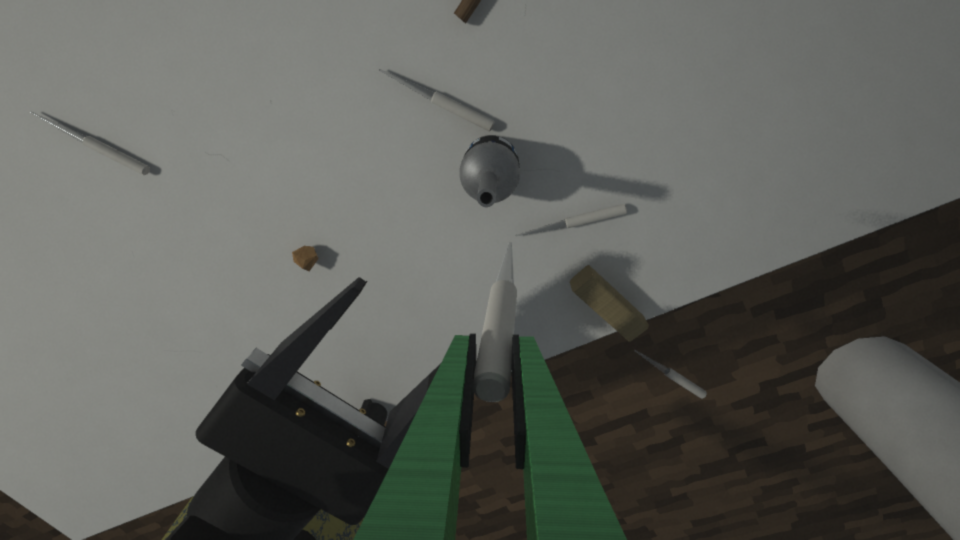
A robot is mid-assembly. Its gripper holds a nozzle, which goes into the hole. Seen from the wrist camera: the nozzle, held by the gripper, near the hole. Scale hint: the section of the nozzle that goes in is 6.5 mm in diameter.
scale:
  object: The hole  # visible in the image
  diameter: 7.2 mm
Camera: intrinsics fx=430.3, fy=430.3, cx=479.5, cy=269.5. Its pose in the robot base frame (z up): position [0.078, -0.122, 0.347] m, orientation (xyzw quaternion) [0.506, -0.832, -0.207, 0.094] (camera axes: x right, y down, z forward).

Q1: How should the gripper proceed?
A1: Tilt the nozzle's tail end 4° right, pivoting on its tip. Shift the nozzle 12.3 mm left and 5.4 mm away from the camera. Then slide it straight in.

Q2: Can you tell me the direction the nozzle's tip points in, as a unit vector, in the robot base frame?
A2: [-0.04, -0.05, -1.00]

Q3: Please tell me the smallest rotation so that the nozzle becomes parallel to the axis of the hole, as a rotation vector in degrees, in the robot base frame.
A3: [3, -2, 0]

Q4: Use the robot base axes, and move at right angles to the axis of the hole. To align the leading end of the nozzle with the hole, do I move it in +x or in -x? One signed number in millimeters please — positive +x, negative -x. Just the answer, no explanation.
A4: 1.5

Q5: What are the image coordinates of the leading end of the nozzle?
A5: (510, 243)

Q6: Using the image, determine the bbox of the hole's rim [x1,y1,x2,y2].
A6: [480, 191, 492, 204]

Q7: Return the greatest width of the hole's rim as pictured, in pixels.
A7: 13

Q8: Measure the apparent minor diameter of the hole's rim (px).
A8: 12

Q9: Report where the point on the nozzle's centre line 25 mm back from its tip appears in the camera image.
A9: (506, 270)

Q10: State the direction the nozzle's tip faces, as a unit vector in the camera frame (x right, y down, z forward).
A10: [0.11, -0.42, 0.90]

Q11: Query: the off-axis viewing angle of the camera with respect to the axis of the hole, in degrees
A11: 17

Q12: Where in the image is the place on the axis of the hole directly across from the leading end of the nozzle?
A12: (478, 254)

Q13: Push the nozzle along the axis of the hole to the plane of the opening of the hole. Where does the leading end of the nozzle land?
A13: (508, 189)
